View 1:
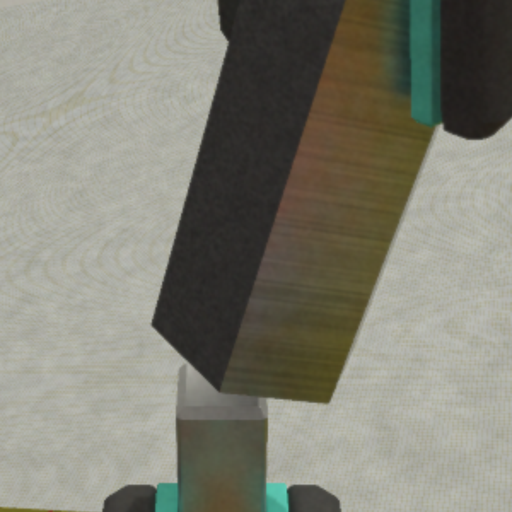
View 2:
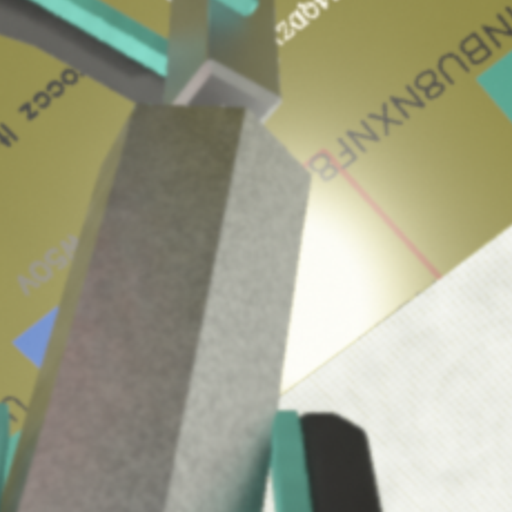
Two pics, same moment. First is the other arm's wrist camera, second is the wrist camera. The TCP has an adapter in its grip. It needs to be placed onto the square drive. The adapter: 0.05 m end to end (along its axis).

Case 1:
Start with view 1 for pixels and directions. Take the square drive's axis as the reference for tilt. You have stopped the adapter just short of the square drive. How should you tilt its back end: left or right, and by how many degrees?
Left, 15°
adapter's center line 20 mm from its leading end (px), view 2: (167, 332)
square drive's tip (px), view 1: (221, 383)
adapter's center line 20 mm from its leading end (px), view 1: (310, 170)
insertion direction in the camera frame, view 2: [0.06, -0.54, 0.84]
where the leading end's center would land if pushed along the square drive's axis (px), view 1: (253, 383)
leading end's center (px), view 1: (254, 339)

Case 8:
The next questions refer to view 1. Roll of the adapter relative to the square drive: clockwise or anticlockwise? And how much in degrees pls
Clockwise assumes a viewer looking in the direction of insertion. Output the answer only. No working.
10 deg anticlockwise

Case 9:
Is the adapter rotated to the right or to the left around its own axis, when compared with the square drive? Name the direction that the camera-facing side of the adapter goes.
right
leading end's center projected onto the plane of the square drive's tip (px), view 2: (205, 136)
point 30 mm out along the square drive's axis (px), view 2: (220, 319)

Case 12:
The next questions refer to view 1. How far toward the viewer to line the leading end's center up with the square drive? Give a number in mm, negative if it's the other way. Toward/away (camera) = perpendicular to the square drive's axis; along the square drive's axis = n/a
0
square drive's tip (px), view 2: (221, 114)
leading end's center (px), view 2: (204, 168)
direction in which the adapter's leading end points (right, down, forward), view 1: [-0.25, 0.87, 0.41]
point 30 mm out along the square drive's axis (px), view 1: (221, 117)

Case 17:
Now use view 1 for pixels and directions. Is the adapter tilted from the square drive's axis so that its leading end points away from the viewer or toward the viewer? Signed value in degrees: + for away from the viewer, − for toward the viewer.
1
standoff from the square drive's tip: 5 mm

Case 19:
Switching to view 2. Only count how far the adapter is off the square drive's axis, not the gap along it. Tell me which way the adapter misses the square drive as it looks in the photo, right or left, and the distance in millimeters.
Left, 2 millimeters
